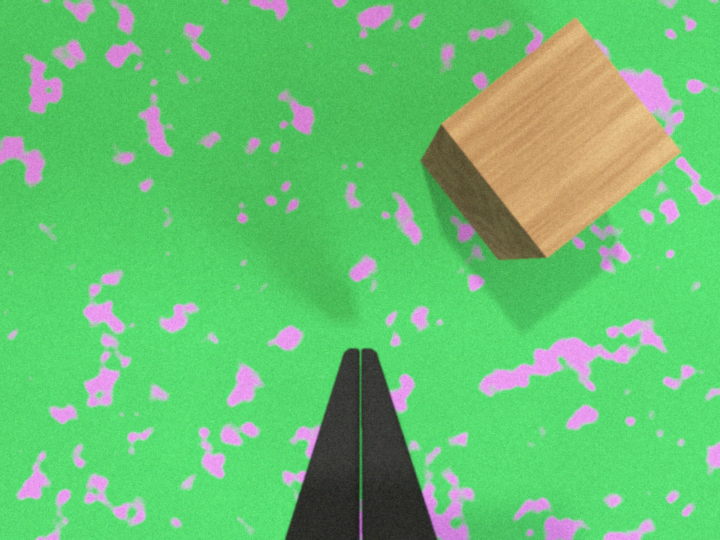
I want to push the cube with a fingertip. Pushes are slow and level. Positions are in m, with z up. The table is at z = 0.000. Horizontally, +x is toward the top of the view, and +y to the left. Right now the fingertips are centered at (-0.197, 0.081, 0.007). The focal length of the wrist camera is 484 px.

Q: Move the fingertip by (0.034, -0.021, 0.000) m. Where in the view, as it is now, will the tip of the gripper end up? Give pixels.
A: (476, 165)

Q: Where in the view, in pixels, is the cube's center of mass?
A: (531, 157)

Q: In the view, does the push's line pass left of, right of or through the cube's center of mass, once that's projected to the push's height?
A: Left of it

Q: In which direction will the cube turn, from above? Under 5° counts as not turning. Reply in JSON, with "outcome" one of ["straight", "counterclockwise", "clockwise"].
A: {"outcome": "clockwise"}
